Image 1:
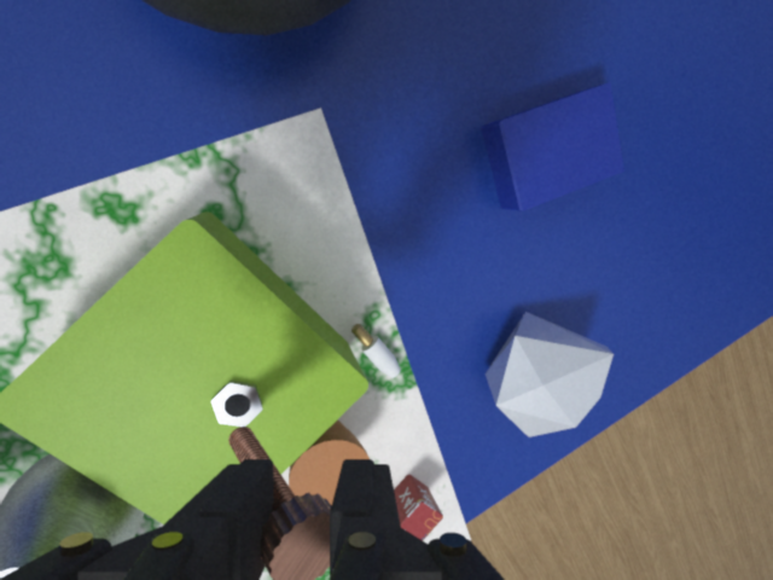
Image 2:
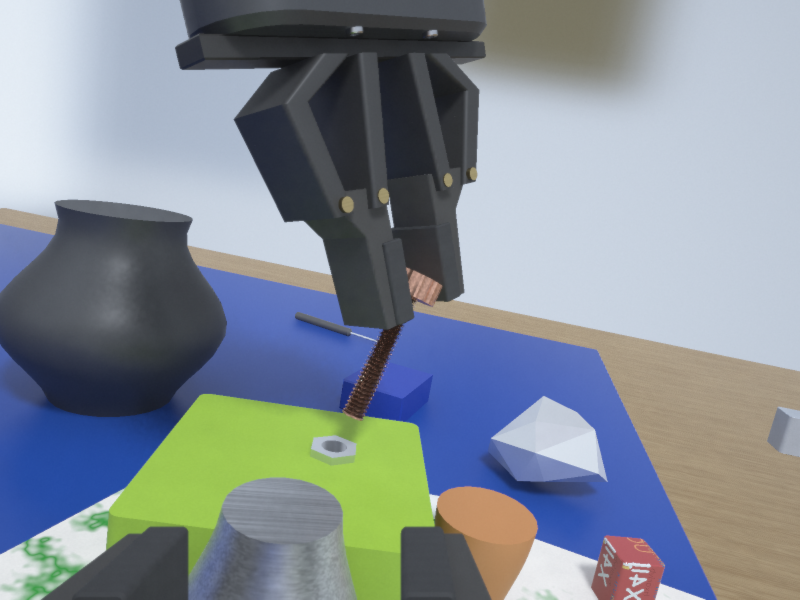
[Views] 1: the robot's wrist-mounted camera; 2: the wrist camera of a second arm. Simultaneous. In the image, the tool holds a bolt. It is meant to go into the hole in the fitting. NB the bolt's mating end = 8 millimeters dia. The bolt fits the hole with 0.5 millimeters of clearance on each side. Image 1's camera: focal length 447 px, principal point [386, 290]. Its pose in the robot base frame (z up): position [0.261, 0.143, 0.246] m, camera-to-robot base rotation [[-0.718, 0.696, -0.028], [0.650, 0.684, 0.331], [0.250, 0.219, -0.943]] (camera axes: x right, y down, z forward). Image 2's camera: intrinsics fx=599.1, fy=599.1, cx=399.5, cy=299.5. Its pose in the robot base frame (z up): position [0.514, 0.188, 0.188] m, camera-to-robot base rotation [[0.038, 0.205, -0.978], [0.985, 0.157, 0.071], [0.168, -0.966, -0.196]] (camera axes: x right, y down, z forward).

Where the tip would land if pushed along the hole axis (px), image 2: [346, 450]

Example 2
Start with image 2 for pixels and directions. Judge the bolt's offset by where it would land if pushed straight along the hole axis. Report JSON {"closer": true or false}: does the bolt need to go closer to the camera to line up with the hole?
{"closer": false}

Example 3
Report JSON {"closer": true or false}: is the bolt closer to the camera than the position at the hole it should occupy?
{"closer": true}
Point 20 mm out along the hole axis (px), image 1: [233, 435]
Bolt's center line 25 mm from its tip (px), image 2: [383, 348]
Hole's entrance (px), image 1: [237, 405]
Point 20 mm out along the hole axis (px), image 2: [342, 391]

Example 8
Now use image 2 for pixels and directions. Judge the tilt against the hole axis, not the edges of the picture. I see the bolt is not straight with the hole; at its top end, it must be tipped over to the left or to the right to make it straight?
It must be tipped to the left.
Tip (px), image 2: [352, 416]
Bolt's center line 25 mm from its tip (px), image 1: [267, 481]

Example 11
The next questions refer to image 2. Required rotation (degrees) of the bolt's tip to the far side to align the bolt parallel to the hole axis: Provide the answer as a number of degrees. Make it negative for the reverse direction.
13
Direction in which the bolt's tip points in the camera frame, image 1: [-0.56, -0.24, 0.79]
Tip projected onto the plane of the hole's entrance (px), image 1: [242, 417]

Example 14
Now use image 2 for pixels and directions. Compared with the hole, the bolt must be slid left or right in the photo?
Left

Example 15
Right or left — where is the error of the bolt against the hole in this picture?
Right
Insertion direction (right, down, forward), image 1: [-0.25, -0.22, 0.94]
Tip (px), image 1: [240, 436]
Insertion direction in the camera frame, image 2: [-0.17, 0.97, 0.20]
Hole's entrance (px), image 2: [334, 446]

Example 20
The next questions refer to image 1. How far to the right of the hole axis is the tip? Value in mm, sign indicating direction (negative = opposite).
2
